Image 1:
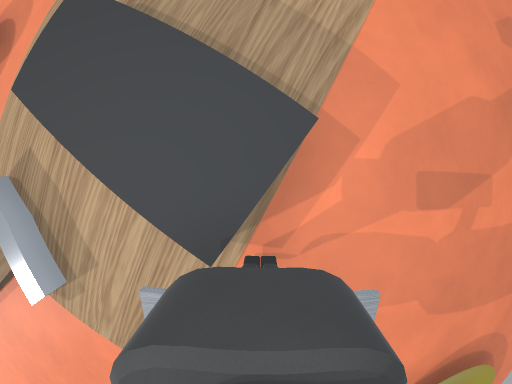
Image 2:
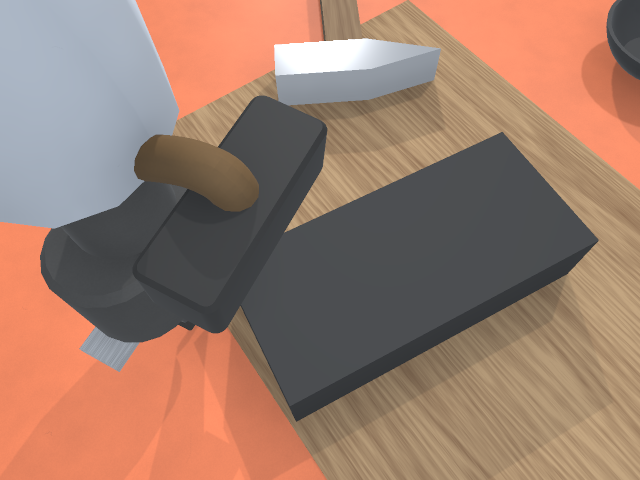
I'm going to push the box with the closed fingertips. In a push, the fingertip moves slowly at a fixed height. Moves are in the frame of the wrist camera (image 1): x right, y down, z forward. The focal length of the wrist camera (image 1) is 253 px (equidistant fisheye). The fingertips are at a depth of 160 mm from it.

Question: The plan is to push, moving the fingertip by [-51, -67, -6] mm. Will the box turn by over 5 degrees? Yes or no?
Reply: No

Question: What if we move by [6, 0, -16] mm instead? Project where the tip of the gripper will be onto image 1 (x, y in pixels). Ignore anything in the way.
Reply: [270, 271]
